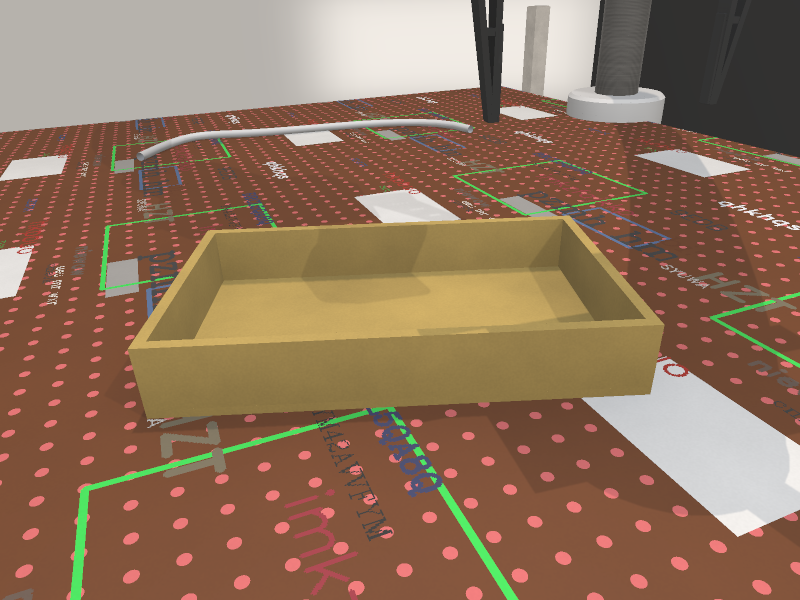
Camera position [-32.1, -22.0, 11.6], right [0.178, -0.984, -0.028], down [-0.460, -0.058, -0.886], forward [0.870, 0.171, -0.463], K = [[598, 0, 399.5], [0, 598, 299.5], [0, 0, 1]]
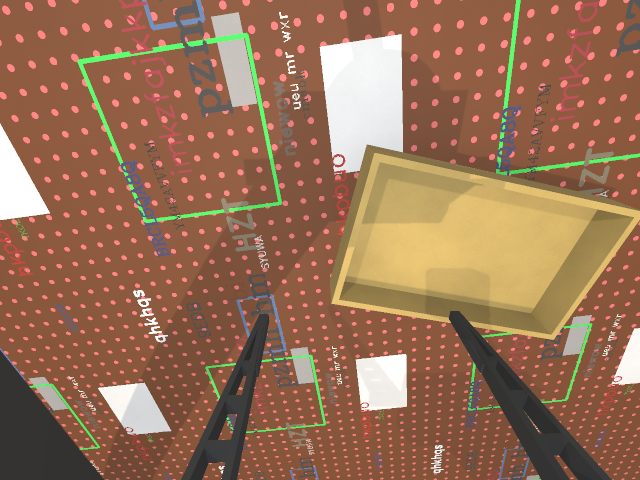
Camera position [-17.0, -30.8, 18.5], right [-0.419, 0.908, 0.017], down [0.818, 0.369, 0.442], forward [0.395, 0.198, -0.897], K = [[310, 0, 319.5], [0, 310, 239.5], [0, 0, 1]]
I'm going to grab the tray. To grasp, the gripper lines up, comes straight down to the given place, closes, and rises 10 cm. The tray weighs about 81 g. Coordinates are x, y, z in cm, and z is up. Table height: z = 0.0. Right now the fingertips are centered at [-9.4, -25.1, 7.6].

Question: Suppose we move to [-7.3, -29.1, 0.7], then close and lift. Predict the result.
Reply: A finger hits the tray on the way in.
